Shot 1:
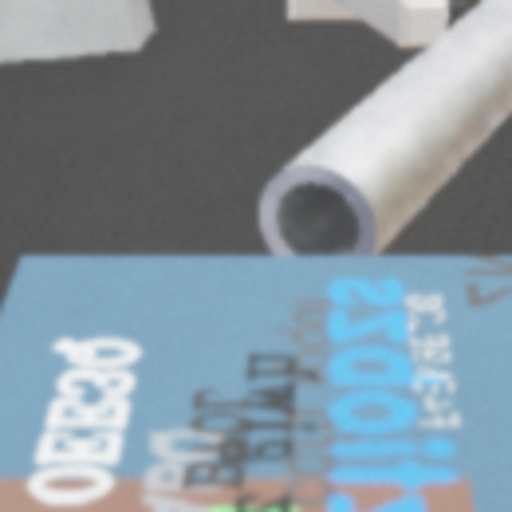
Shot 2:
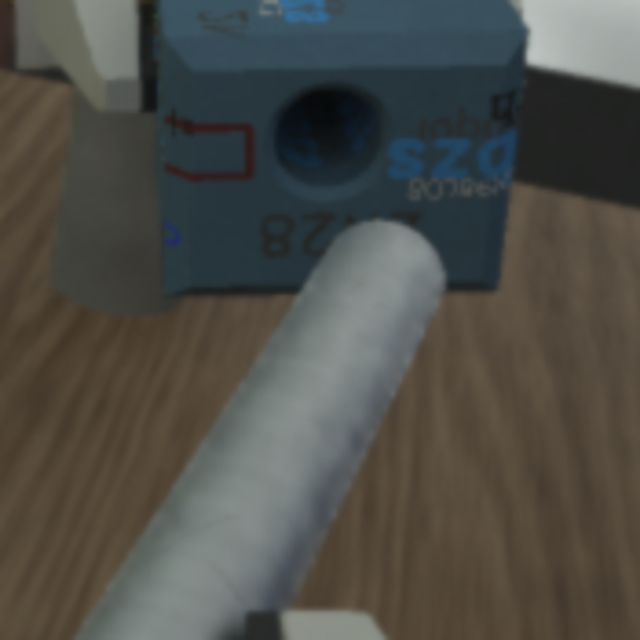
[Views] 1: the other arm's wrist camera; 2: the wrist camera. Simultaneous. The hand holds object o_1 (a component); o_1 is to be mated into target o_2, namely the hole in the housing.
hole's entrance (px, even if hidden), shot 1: (334, 384)
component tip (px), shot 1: (317, 224)
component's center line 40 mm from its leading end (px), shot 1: (482, 68)
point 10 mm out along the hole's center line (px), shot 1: (333, 313)
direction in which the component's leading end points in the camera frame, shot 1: [-0.39, 0.42, -0.82]
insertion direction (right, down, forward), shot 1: [-0.01, 0.45, -0.90]
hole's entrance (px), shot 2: (329, 143)
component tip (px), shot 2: (383, 276)
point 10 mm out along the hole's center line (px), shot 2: (343, 188)
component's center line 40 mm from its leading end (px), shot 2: (215, 571)
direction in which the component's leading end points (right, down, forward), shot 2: [0.39, -0.46, 0.80]
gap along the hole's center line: 25.8 mm
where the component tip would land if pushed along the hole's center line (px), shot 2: (341, 146)
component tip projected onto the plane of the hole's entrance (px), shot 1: (315, 390)
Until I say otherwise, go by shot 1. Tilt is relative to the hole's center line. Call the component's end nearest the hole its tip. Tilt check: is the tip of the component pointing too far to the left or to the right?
left
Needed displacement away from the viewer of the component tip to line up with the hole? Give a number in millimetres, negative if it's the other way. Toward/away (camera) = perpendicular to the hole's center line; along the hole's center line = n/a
-0.4
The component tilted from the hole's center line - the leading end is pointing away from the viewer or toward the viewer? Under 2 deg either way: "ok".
ok
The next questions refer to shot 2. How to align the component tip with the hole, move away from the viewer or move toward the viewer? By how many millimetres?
toward, 0.7 mm
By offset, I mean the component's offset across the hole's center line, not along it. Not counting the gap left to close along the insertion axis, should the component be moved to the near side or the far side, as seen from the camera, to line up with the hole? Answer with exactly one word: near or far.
near
